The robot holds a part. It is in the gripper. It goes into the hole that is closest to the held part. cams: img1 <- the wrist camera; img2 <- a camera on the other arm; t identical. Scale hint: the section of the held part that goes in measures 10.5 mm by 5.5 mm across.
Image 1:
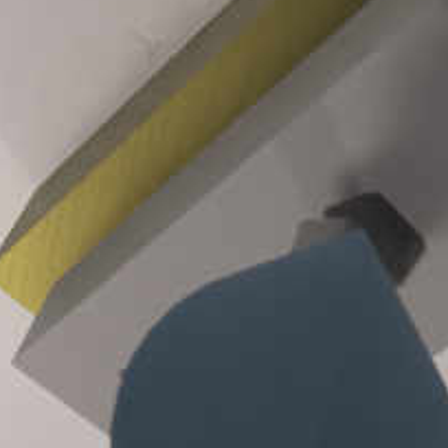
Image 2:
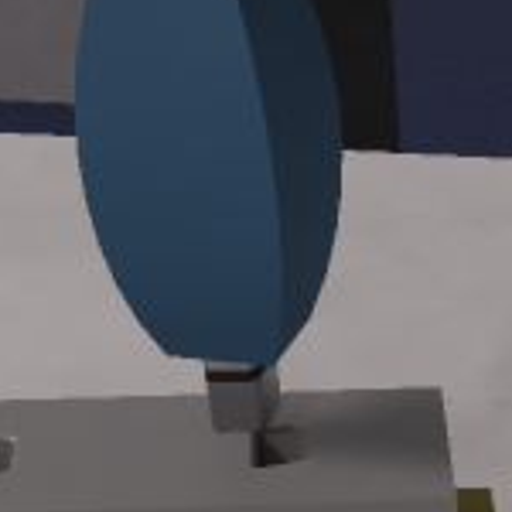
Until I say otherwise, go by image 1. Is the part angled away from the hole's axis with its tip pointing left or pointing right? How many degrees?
0°

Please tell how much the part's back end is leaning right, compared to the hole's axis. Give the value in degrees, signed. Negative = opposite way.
0

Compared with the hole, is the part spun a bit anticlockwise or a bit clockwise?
clockwise

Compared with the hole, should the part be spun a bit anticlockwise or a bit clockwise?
anticlockwise

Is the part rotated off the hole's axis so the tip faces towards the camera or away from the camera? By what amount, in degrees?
0°

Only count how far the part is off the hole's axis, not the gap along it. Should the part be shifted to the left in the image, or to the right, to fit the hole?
It should be shifted to the right.

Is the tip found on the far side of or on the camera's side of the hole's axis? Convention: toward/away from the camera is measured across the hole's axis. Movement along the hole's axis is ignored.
far side

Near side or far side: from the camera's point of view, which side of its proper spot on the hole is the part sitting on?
Far side
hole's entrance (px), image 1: (382, 235)
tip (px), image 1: (347, 256)
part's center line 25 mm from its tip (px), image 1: (311, 419)
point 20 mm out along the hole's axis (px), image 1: (359, 356)
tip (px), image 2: (250, 415)
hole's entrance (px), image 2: (279, 444)
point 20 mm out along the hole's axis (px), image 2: (257, 263)
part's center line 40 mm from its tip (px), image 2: (198, 16)
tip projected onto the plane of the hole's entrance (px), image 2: (253, 439)
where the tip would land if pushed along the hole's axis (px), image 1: (350, 241)
